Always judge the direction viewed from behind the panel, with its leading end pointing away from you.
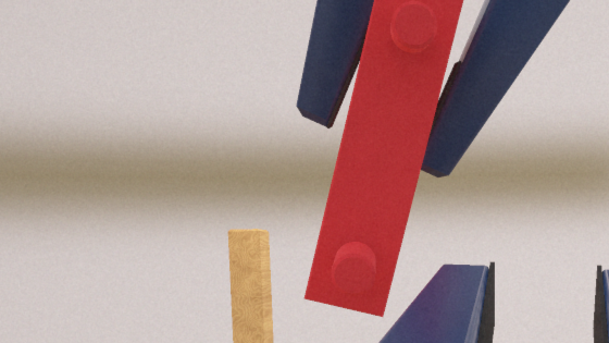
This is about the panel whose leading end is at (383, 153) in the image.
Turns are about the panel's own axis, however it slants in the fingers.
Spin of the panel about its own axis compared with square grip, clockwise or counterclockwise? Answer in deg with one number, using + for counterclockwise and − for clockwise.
-9
